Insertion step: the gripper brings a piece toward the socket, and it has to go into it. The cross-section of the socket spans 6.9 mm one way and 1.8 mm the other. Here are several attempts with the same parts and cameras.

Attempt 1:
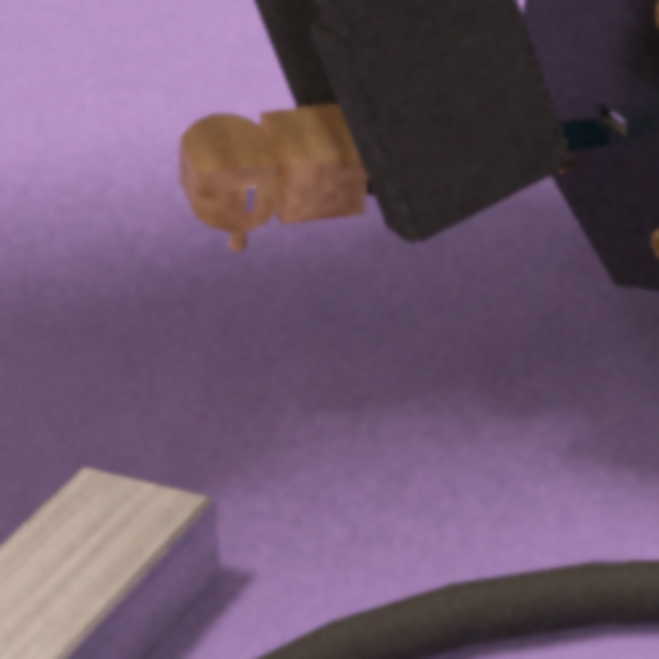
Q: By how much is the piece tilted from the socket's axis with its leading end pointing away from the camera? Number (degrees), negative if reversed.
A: -1
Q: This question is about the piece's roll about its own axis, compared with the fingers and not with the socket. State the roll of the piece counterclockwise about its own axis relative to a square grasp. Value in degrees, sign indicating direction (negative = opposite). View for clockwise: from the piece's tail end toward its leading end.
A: -16
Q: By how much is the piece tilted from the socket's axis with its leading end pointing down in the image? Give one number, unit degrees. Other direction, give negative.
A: 5
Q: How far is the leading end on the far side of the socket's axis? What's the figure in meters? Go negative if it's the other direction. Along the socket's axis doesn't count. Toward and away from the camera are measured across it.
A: 0.003
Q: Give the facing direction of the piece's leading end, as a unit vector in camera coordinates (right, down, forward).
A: [0.92, -0.10, 0.37]

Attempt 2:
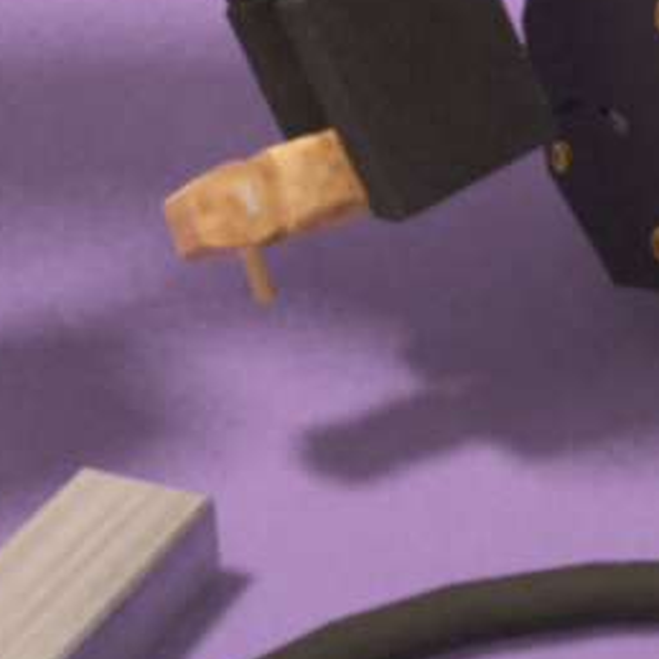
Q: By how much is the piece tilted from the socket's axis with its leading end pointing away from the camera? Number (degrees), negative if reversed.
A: 7
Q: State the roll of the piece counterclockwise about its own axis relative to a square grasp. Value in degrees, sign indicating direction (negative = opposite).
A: 13
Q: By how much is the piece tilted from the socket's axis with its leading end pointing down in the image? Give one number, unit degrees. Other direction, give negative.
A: -5
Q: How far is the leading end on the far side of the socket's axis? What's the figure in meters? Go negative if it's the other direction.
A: -0.001
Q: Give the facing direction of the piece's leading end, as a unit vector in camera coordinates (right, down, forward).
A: [0.82, -0.26, 0.50]

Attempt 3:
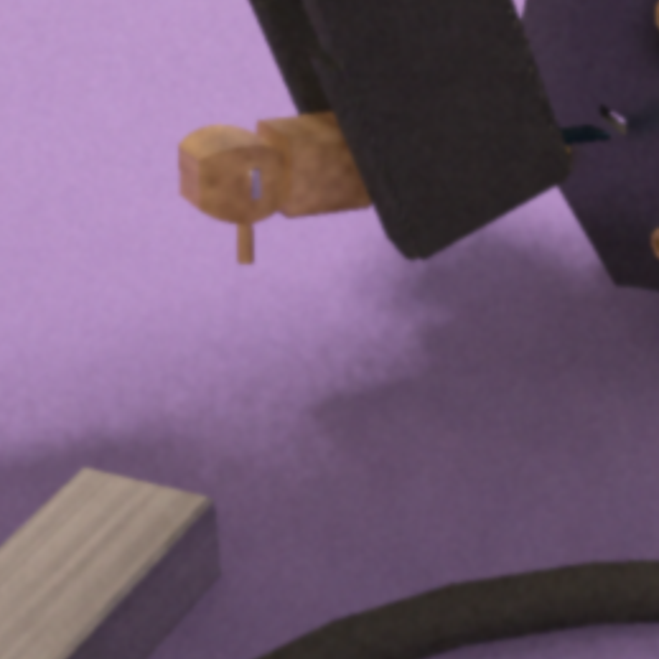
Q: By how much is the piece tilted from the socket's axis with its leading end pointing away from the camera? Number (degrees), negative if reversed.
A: 2
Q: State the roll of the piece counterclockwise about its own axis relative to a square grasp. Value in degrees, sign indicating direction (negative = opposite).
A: 10
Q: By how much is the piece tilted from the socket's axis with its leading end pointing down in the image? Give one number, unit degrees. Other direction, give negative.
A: 5
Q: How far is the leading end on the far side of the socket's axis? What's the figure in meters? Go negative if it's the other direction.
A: 0.001
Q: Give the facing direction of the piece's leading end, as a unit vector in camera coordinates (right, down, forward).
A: [0.90, -0.10, 0.43]

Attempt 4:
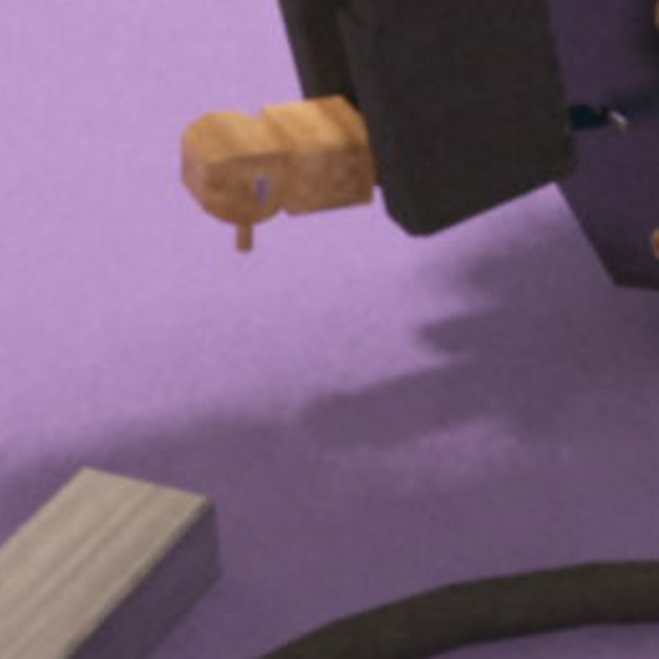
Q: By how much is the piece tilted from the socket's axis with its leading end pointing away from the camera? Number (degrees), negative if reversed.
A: 4
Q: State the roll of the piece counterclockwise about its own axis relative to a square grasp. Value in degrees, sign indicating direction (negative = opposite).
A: -3
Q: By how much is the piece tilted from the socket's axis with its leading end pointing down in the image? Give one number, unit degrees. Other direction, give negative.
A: 3
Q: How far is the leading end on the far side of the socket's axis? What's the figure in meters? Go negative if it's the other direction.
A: 0.002
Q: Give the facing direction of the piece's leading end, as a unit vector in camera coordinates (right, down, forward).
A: [0.88, -0.13, 0.45]

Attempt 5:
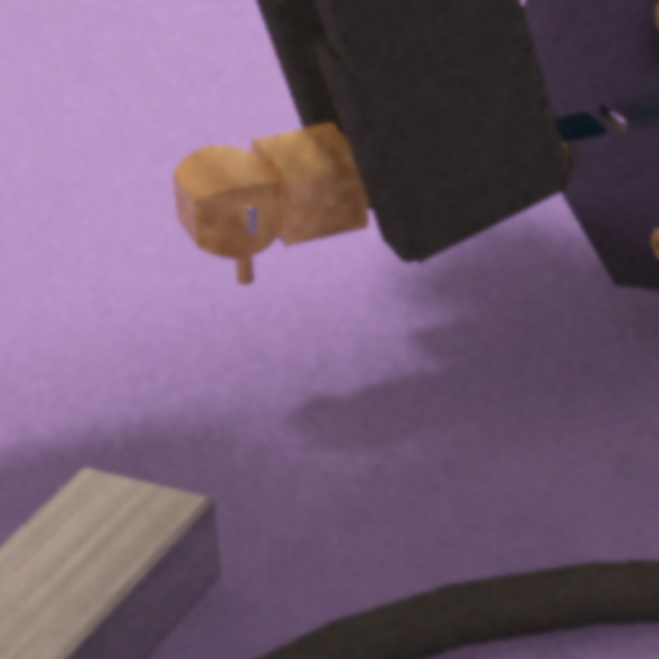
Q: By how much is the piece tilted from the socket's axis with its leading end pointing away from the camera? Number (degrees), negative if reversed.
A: 0
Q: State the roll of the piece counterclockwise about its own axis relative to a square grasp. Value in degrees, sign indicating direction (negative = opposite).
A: 0
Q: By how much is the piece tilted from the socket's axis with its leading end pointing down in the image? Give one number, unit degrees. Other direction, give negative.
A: 0
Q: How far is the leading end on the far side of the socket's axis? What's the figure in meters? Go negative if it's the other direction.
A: 0.000
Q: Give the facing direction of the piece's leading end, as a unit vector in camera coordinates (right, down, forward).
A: [0.90, -0.19, 0.39]

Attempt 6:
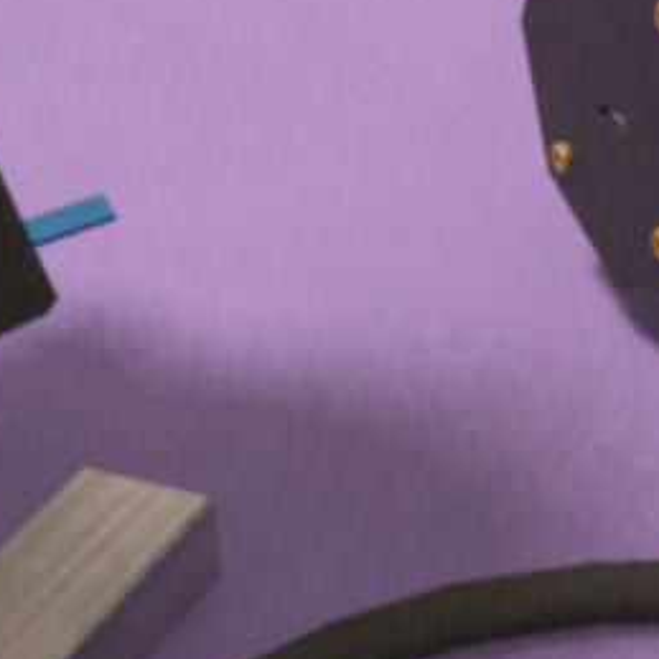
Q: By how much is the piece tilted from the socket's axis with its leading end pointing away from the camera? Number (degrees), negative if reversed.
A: -4
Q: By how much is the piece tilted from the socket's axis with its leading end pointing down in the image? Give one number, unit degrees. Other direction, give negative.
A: -7
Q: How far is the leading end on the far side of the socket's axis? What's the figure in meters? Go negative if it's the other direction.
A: 0.001
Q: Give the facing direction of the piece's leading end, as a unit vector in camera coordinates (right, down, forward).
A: [0.89, -0.32, 0.32]

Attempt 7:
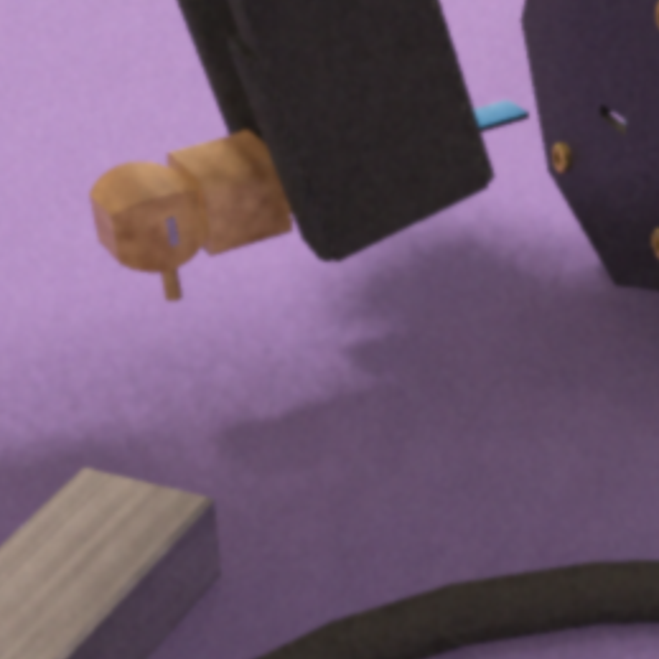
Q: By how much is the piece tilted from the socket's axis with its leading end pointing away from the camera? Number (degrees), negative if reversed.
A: 1
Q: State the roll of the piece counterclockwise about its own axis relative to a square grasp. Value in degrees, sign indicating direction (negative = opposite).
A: 4
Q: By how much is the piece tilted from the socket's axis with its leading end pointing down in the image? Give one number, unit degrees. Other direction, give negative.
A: -4
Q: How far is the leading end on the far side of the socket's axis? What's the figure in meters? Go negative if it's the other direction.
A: 0.001
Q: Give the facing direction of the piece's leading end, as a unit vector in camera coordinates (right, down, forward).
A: [0.87, -0.26, 0.41]

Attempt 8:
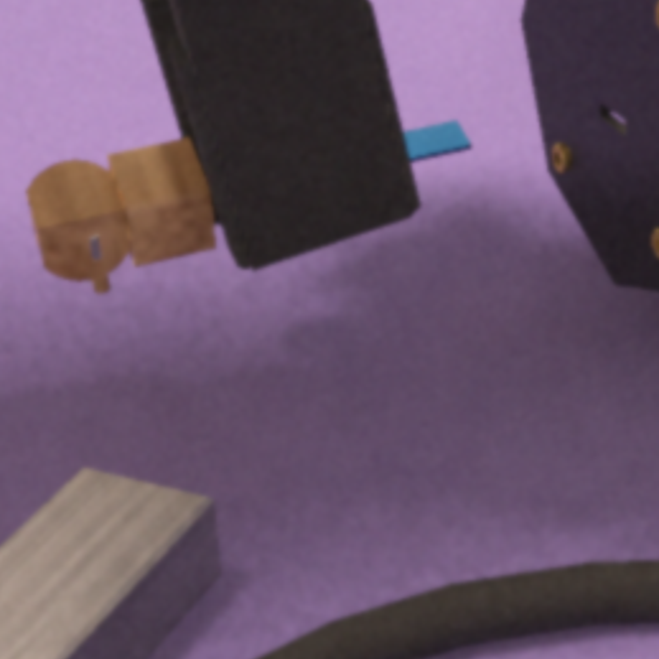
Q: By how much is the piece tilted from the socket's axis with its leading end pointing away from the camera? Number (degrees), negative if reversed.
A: -7
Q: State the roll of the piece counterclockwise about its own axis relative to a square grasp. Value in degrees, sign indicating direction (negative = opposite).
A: -10
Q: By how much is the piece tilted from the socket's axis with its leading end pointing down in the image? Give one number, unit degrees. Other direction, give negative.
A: -1
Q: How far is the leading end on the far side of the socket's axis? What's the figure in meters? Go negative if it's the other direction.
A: 0.006
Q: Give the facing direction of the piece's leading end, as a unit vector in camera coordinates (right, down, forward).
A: [0.94, -0.21, 0.28]
